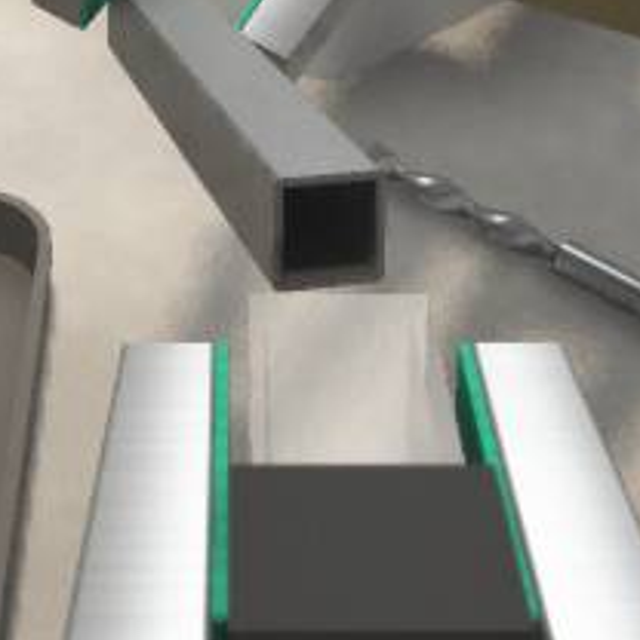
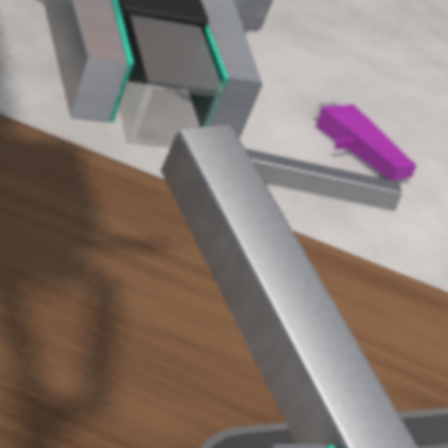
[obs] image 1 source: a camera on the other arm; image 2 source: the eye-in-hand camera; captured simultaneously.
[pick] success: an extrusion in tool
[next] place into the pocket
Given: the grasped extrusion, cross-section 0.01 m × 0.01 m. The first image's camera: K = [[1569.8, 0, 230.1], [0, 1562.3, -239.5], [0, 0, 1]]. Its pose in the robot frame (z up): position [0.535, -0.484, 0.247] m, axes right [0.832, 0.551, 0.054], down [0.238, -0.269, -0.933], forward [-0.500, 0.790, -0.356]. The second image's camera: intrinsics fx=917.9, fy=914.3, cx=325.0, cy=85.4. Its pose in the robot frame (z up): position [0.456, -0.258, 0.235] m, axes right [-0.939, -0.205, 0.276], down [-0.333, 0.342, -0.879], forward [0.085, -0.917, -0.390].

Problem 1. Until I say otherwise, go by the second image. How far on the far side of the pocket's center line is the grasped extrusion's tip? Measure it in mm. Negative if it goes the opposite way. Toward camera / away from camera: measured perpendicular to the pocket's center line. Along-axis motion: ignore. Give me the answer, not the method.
-4
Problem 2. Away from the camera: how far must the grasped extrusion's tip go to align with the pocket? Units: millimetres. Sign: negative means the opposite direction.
4
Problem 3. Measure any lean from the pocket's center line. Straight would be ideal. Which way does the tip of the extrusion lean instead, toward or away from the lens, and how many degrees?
Toward the lens, 14°
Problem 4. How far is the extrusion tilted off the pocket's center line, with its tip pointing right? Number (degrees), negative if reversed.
-9
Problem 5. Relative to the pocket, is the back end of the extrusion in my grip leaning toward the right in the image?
Yes
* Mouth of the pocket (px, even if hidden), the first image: (336, 372)
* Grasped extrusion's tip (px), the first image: (329, 231)
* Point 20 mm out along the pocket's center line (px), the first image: (321, 237)
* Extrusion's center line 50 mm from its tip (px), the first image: (191, 65)
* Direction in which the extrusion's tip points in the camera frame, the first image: [0.26, 0.09, -0.96]
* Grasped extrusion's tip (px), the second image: (196, 148)
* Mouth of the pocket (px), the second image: (175, 117)
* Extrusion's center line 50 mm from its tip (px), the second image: (347, 429)
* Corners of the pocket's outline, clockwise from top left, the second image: (153, 88), (214, 96), (195, 144), (136, 138)
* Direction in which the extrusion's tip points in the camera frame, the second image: [-0.47, -0.69, 0.55]
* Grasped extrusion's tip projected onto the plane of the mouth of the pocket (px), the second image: (180, 98)
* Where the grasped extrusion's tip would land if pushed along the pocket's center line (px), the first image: (341, 323)
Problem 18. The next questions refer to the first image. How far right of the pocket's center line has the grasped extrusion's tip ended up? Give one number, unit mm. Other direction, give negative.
1
